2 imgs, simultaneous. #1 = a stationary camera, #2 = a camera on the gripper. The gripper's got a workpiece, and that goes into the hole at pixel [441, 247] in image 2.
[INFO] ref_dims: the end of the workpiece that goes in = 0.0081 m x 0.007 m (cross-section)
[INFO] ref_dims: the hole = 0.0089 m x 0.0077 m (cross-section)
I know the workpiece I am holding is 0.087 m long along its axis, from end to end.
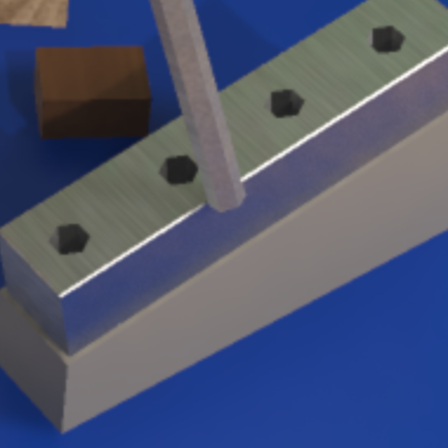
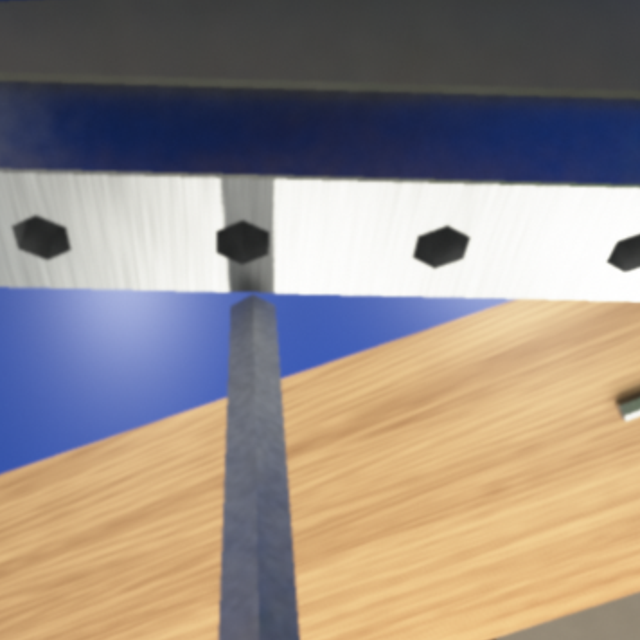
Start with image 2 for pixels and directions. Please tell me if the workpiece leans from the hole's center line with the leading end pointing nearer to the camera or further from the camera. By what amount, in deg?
further, 19°
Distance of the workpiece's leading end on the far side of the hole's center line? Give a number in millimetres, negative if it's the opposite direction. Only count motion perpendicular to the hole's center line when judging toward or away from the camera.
9.2
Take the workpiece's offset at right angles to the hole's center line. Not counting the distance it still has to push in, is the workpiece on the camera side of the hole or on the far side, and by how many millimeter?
On the far side, 9.2 mm.
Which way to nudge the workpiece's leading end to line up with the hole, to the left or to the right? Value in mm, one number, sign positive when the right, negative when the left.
29.2
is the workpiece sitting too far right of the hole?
no
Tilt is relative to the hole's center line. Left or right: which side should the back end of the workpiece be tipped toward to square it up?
Left
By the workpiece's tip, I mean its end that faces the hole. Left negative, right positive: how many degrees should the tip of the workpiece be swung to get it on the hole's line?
4°
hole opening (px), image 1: (284, 103)
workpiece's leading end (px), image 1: (227, 202)
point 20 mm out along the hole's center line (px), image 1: (283, 39)
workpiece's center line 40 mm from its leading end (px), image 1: (182, 41)
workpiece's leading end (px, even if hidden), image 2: (253, 315)
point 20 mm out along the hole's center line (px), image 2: (466, 356)
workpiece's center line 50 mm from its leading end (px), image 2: (257, 570)
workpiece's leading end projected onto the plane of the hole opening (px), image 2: (253, 309)
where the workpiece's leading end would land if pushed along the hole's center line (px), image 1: (228, 205)
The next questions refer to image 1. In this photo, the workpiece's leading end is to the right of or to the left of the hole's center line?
left
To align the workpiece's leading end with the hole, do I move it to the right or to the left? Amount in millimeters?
right, 12.6 mm
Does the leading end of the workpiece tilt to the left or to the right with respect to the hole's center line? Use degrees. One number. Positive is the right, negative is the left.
11
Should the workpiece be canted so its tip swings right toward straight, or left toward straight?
Left
